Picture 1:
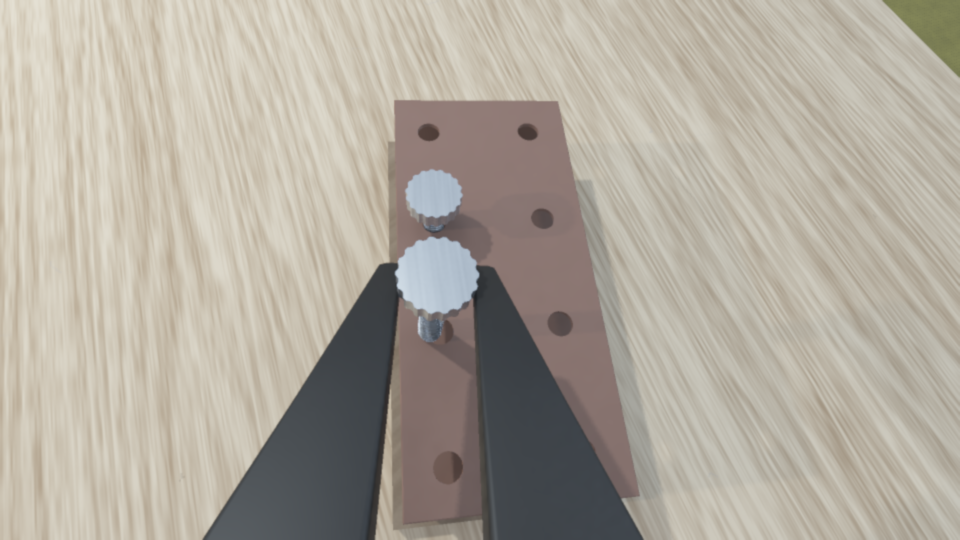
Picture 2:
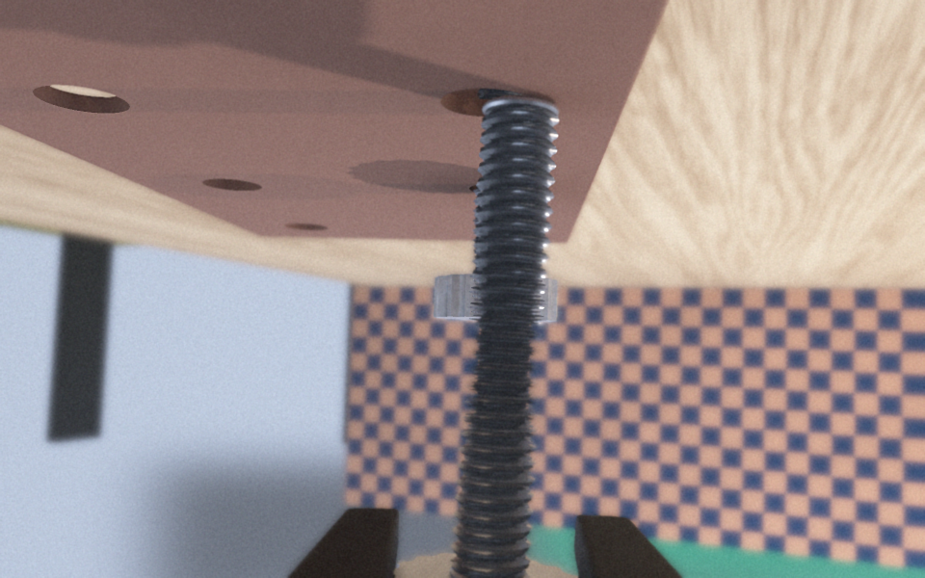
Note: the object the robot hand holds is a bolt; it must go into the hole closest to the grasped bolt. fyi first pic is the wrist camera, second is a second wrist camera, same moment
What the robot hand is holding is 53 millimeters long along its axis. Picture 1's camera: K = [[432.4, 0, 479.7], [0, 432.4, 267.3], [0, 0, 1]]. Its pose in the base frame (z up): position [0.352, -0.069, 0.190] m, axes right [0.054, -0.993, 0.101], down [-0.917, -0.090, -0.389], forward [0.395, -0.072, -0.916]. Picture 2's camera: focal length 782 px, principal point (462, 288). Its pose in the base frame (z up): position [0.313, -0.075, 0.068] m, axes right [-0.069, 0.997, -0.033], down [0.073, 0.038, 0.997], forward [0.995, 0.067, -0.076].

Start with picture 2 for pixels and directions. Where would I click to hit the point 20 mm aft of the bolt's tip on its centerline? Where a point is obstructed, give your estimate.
(507, 304)

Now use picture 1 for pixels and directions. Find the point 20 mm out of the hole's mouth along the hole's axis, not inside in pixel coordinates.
(441, 314)

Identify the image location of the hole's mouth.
(440, 331)

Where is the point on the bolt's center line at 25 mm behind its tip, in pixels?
(432, 309)

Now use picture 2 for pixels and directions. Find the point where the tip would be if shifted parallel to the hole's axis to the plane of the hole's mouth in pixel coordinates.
(520, 104)

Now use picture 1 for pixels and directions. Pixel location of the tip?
(430, 331)

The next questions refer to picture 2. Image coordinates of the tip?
(520, 107)

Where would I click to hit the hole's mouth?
(486, 103)

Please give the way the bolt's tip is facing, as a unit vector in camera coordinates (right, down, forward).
[0.07, -0.99, 0.08]

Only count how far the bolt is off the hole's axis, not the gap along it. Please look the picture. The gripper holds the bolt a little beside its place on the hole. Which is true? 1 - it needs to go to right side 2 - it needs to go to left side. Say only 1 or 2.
2

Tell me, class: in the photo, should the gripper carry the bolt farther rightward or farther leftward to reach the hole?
It should carry it farther leftward.

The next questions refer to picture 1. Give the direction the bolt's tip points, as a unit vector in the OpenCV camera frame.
[-0.14, 0.38, 0.91]

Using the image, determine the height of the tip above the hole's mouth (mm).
0.3

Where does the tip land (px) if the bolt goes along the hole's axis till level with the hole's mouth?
(430, 331)
